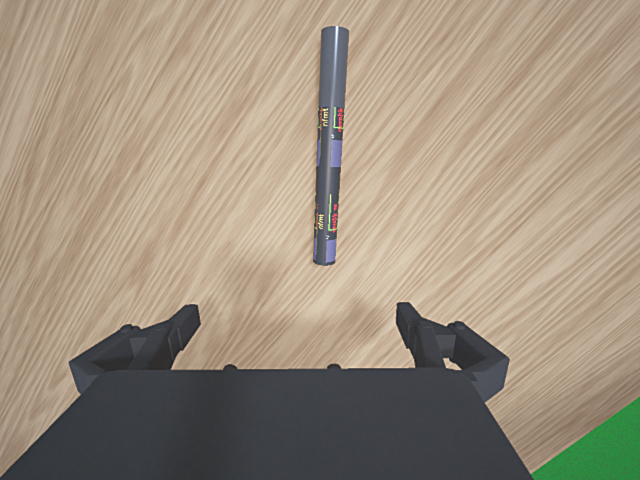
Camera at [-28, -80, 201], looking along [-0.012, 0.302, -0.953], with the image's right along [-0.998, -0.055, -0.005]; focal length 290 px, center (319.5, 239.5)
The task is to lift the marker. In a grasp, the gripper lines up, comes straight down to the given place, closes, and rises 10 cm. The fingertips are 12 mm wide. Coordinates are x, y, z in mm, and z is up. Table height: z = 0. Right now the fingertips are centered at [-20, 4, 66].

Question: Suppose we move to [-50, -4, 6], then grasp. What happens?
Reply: It's held firmly, and lifts cleanly.
